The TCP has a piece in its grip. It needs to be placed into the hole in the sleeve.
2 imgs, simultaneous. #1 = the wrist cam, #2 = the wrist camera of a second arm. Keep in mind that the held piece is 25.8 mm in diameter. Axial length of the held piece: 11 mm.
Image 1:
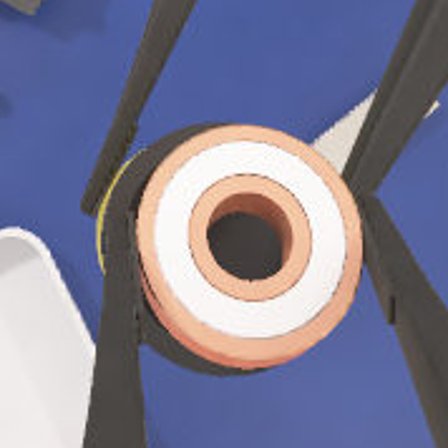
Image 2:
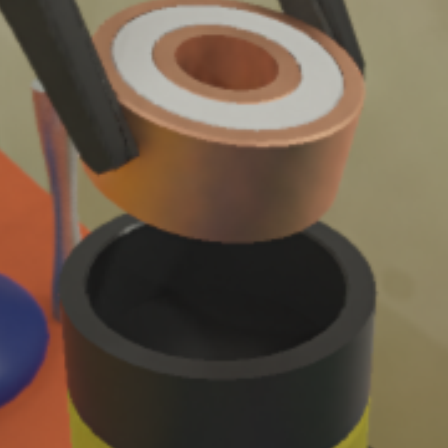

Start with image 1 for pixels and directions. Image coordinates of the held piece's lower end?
(242, 252)

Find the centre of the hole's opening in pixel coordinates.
(223, 245)

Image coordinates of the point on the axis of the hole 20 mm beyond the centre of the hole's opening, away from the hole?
(246, 251)

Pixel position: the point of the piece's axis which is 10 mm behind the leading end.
(249, 237)

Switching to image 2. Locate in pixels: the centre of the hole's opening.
(214, 276)

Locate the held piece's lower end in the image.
(207, 155)

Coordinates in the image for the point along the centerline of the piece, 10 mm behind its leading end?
(224, 70)

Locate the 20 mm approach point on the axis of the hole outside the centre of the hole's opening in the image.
(212, 103)

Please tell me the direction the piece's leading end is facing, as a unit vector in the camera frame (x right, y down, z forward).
[-0.09, 0.83, 0.55]

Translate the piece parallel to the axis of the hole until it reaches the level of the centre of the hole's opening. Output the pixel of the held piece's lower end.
(209, 276)

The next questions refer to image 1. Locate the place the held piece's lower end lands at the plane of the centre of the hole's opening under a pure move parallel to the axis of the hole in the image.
(226, 247)

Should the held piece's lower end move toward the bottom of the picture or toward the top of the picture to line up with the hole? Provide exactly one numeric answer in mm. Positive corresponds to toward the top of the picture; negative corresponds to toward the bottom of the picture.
0

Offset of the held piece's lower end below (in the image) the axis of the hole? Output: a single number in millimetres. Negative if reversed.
0

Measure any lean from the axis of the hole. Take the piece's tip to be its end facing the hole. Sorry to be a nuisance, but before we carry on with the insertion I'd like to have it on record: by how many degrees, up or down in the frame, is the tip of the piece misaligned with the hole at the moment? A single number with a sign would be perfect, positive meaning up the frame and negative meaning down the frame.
-12°

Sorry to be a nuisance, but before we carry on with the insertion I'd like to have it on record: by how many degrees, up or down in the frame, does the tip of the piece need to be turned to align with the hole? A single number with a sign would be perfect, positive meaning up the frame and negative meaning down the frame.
+12°

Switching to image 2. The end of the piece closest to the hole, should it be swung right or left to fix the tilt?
It should be swung right.

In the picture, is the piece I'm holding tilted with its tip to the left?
Yes
